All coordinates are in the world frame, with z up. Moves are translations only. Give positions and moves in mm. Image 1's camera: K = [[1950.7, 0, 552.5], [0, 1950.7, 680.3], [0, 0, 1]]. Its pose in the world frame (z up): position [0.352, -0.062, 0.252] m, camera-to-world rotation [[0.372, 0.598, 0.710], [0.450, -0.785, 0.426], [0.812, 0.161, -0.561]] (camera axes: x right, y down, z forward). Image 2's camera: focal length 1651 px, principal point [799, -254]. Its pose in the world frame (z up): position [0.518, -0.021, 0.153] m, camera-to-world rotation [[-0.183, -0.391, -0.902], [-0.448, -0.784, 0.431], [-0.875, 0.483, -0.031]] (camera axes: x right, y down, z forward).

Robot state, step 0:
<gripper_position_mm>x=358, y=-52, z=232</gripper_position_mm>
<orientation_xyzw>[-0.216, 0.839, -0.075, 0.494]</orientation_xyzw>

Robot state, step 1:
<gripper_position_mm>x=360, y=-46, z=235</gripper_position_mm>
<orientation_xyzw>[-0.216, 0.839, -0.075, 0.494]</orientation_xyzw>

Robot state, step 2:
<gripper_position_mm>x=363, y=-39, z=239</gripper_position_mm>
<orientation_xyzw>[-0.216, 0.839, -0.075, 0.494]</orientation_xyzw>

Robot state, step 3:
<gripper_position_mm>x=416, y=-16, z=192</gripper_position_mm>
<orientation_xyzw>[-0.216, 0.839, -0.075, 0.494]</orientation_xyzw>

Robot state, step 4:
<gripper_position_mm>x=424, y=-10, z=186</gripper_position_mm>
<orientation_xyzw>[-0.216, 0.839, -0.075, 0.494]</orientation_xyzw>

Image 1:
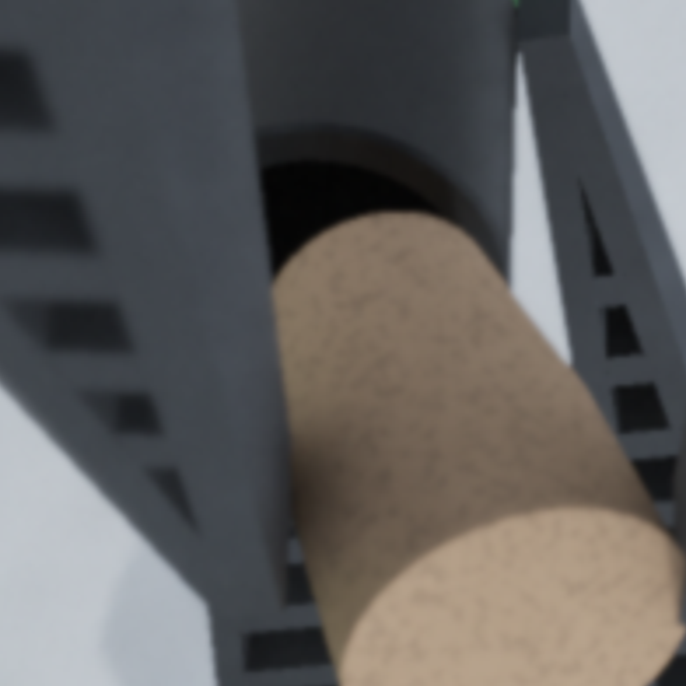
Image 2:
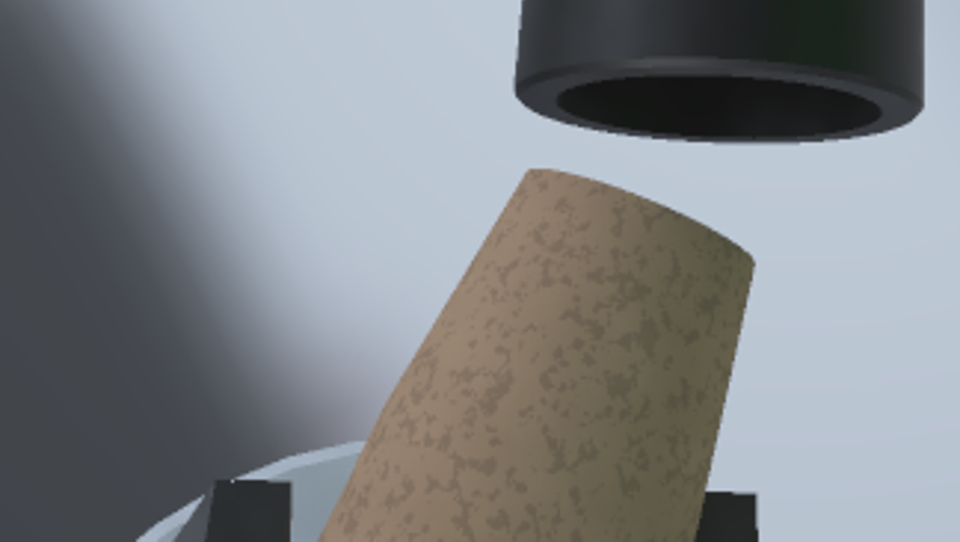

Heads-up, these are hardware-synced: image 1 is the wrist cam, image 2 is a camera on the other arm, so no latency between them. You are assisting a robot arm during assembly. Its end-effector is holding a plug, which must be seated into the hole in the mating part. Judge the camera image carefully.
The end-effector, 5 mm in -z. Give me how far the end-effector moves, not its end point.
x=0, y=0, z=-5
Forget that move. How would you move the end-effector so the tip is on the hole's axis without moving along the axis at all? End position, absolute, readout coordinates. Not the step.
x=425, y=-12, z=182
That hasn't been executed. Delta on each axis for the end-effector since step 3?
x=8, y=6, z=-6
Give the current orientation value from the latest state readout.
[-0.216, 0.839, -0.075, 0.494]
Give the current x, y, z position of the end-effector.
x=424, y=-10, z=186
